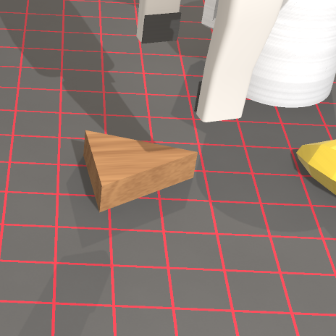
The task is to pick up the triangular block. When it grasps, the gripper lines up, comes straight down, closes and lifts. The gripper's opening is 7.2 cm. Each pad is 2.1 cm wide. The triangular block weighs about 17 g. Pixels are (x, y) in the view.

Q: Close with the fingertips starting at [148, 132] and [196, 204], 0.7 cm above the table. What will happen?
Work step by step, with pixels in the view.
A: Way in: clear.
The fingers overlap it by 1.0 cm from their tips.
Width at the pads: 2.1 cm
Once gripped, the pads press on it about 25° from head-on.
Weight: about 17 g
Center of mass: [127, 168], 2.5 cm horizontally from the middle of where it's gripped
The pads can hold that.
Answer: It's held firmly, and lifts cleanly.
